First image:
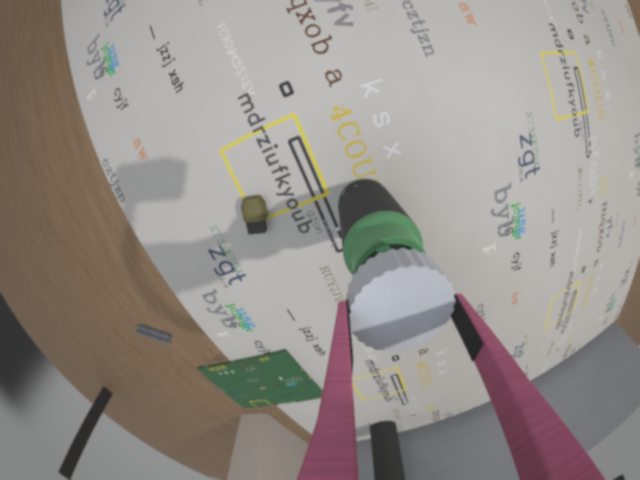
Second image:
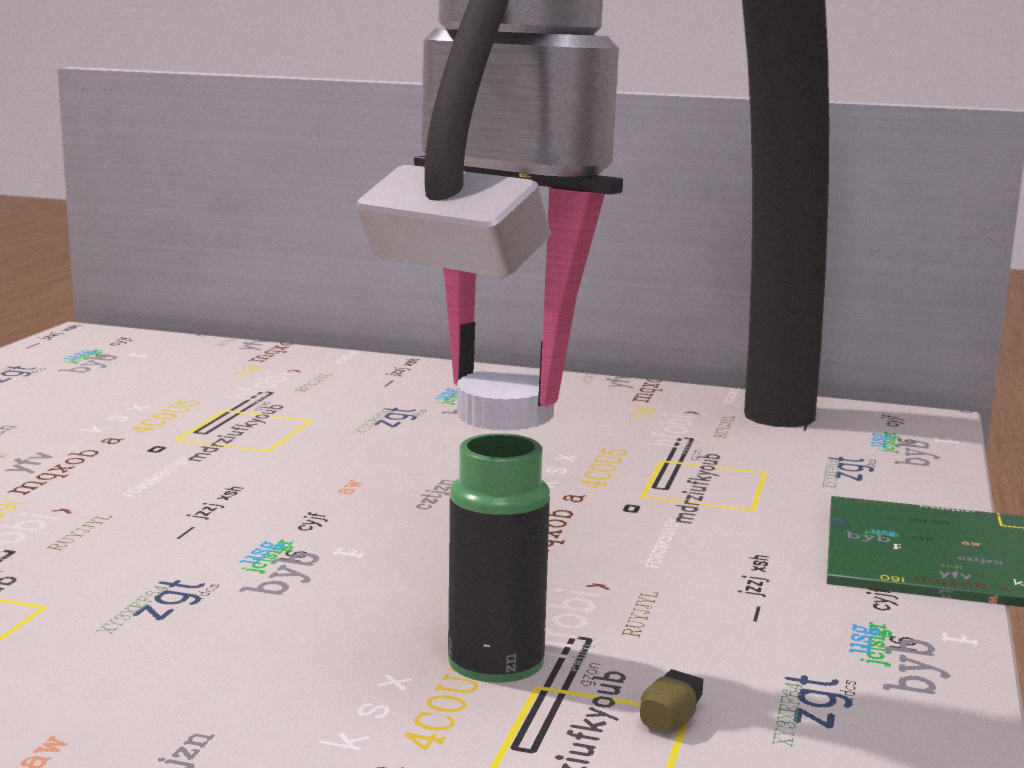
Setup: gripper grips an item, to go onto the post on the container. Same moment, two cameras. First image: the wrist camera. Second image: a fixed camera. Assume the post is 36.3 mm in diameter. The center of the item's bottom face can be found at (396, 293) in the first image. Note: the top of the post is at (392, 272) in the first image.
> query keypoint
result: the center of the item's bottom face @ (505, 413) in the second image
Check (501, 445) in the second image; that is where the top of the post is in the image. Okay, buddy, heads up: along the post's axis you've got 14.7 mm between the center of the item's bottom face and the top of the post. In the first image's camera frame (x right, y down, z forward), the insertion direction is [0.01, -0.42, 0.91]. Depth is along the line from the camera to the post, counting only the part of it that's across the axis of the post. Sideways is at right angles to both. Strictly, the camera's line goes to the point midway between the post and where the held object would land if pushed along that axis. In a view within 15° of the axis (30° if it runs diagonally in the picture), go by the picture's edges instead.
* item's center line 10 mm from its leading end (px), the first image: (401, 308)
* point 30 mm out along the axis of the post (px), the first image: (408, 315)
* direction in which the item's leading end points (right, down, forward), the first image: [0.01, -0.39, 0.92]
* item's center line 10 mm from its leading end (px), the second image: (505, 391)
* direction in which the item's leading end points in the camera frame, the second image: [0.00, 0.95, 0.31]
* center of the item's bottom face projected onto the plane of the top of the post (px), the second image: (504, 446)
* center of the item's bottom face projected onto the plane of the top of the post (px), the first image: (389, 274)
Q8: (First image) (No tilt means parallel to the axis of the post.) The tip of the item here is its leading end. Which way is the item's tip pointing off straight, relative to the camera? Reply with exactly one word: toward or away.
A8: away
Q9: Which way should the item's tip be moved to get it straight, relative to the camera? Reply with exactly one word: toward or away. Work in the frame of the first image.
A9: toward
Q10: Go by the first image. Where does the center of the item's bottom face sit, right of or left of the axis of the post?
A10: left
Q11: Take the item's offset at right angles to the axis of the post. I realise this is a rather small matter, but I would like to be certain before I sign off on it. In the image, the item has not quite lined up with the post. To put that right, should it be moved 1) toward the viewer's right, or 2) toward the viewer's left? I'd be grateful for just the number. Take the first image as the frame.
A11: 1
